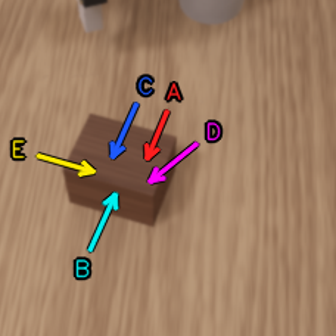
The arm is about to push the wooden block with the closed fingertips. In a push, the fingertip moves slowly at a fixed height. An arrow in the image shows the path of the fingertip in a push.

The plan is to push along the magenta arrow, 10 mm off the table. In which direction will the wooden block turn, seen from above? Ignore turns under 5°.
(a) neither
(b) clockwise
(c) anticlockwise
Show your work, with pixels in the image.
The push goes from [196, 144] to [150, 181].
In the image, it goes mostly left.
The center of mass is at [121, 170]. Projected to the push's height, it's at [122, 178].
The push's line passes below the center of mass.
Pushing left, below the center of mass, turns it clockwise.
Answer: b
